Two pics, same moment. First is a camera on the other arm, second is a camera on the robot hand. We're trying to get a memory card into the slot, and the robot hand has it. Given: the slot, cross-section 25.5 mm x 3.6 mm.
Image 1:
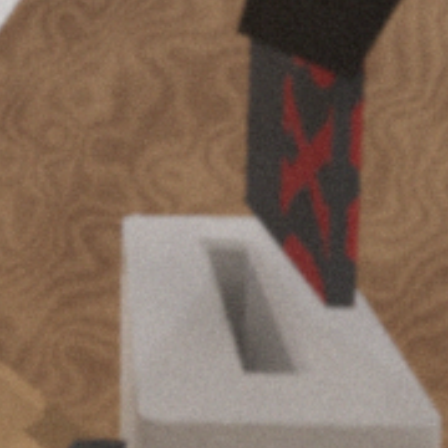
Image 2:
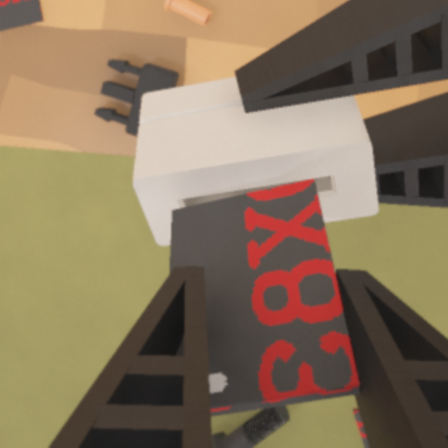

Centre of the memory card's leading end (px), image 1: (292, 250)
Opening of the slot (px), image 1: (246, 295)
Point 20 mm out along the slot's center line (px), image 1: (253, 35)
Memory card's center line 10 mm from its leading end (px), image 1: (296, 123)
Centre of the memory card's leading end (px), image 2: (242, 197)
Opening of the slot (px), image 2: (257, 197)
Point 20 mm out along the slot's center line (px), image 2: (269, 305)
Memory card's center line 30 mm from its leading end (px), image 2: (259, 388)
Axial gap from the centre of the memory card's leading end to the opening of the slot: 3.0 mm
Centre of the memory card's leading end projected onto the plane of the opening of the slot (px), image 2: (241, 184)
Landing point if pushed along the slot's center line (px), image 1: (290, 287)
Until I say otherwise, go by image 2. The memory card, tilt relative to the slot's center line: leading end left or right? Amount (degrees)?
0°
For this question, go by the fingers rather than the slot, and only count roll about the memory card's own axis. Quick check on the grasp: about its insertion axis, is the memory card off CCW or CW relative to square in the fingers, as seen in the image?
CCW
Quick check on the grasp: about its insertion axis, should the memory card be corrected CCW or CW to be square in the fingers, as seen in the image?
CW
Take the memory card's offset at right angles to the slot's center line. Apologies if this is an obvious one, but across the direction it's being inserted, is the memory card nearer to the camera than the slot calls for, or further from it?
nearer
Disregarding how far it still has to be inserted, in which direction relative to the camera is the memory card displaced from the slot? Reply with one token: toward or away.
toward
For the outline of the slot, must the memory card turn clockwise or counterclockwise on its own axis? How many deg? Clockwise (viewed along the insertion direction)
Clockwise, 5°
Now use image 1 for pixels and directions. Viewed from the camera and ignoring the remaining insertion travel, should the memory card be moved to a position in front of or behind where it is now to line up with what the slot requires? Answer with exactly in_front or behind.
in_front
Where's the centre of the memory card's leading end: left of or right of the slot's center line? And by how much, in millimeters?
Right, 3.4 mm
